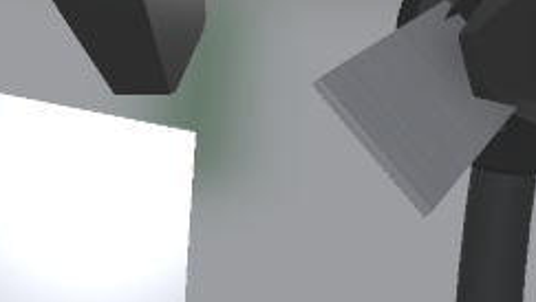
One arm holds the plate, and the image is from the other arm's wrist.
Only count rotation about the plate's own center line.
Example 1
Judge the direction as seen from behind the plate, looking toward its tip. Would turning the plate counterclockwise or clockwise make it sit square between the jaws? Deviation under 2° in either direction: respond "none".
Counterclockwise
